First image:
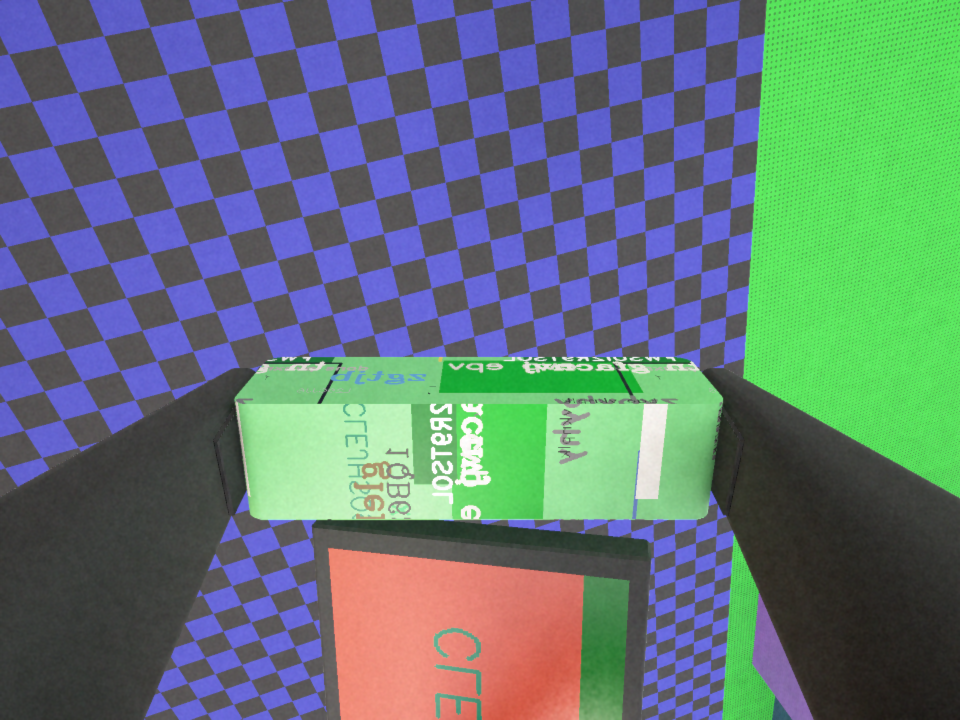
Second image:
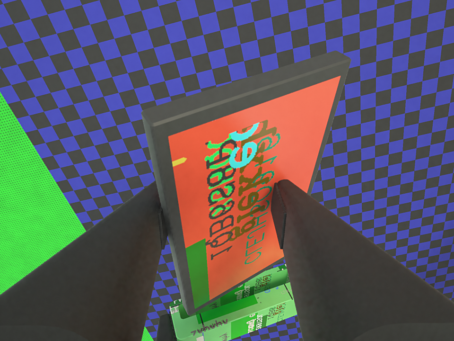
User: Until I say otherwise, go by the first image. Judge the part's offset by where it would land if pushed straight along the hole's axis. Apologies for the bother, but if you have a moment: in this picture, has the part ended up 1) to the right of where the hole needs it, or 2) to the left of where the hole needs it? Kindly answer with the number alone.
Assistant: 2
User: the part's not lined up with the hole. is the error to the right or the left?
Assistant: to the left
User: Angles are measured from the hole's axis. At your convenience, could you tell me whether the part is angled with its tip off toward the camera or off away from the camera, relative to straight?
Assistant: Away
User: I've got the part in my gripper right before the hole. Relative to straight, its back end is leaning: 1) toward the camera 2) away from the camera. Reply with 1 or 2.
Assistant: 1
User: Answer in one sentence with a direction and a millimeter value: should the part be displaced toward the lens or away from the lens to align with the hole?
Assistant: It should be displaced 1.0 mm toward the lens.
